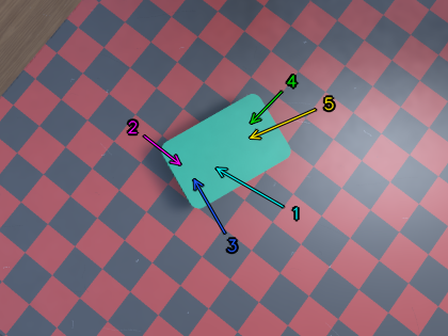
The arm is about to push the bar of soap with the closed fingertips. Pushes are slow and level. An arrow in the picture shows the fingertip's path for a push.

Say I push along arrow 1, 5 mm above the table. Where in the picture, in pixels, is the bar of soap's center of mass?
[223, 151]

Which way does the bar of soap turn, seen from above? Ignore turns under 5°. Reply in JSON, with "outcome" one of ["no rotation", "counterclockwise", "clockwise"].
{"outcome": "clockwise"}
